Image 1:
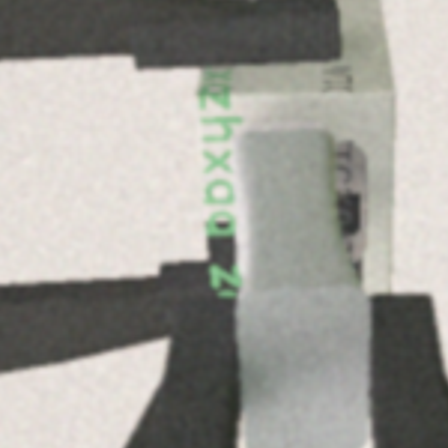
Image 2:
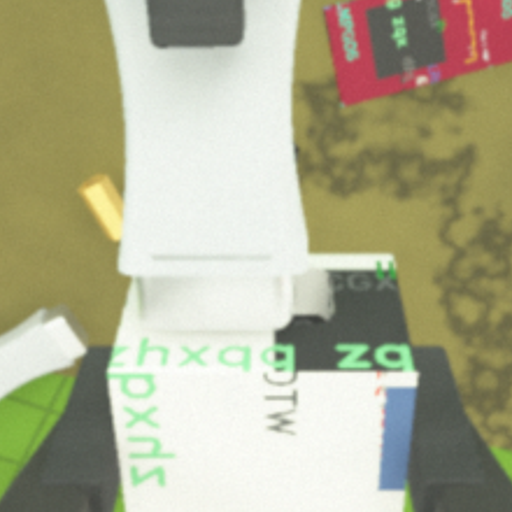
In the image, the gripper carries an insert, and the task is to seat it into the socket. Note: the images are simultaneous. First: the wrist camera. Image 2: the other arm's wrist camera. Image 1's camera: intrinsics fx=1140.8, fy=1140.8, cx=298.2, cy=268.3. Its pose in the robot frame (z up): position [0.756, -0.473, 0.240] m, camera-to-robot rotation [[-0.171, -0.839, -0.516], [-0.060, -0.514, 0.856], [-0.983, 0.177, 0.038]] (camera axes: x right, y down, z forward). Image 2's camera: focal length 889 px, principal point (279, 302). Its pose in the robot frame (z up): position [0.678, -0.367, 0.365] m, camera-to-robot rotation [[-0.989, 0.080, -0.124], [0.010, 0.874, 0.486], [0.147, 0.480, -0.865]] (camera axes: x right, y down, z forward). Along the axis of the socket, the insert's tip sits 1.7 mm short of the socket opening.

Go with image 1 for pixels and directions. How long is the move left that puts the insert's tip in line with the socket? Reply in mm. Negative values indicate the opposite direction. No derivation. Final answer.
-6
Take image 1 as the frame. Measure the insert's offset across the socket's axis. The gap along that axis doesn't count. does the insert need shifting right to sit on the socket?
yes
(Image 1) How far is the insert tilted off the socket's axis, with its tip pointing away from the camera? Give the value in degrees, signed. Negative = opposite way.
0
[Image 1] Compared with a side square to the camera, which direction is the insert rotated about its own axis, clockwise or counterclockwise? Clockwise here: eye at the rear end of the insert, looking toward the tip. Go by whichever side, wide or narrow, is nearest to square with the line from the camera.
clockwise
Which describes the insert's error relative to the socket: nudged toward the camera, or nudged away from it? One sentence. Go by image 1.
It's nudged toward the camera.
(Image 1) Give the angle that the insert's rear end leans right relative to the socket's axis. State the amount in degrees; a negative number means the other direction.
4
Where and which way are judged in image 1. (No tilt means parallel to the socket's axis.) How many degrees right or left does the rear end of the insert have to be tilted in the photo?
4° left.
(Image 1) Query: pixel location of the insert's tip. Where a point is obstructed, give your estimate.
(282, 180)
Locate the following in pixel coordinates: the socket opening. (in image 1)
(317, 205)
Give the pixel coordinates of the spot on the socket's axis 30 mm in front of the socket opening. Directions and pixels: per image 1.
(318, 302)
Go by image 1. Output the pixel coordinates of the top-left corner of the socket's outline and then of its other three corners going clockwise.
(265, 143), (367, 141), (366, 264), (270, 265)
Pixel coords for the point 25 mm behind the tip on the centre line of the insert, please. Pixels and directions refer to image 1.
(291, 257)
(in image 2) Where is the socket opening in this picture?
(257, 293)
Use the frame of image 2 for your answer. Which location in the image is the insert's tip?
(217, 304)
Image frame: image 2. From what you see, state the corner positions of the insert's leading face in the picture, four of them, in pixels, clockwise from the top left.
(153, 281), (288, 281), (289, 330), (140, 330)
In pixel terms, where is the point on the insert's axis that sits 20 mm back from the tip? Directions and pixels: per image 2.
(213, 180)
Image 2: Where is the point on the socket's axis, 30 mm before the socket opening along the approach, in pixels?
(254, 112)
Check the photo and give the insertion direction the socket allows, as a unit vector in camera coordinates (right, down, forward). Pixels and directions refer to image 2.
[0.00, 0.84, 0.55]
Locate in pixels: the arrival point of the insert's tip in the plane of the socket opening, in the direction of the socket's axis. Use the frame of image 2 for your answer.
(218, 314)
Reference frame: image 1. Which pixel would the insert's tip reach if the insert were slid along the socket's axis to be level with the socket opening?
(282, 175)
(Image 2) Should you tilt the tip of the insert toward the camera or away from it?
away
